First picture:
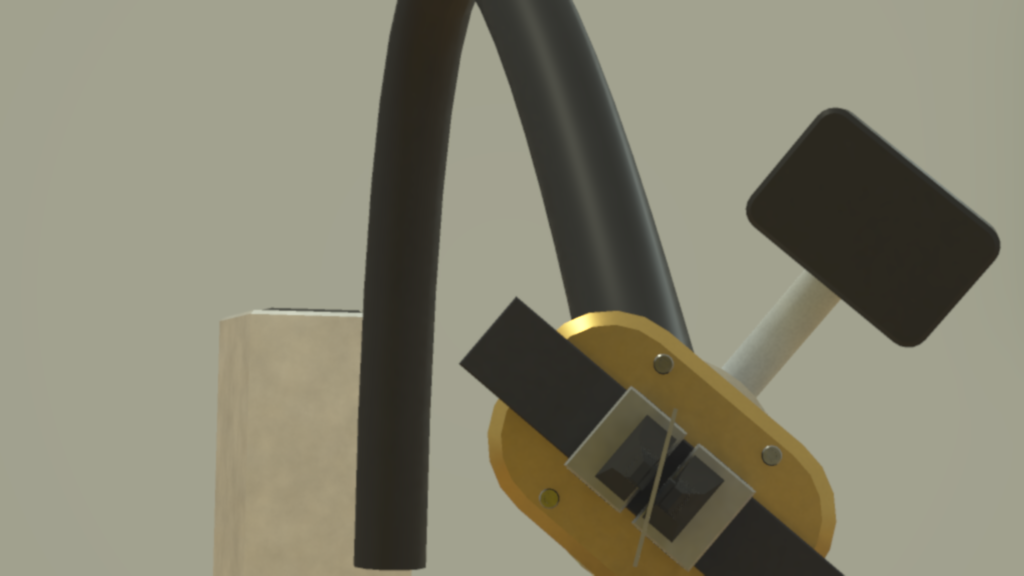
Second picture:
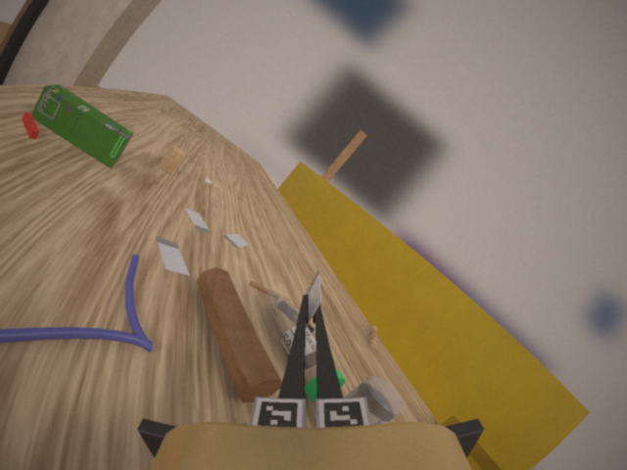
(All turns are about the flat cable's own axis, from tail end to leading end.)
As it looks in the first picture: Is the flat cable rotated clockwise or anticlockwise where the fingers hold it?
anticlockwise
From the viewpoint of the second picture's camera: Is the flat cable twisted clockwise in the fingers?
yes
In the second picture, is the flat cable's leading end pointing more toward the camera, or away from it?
away
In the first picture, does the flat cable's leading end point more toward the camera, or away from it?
toward
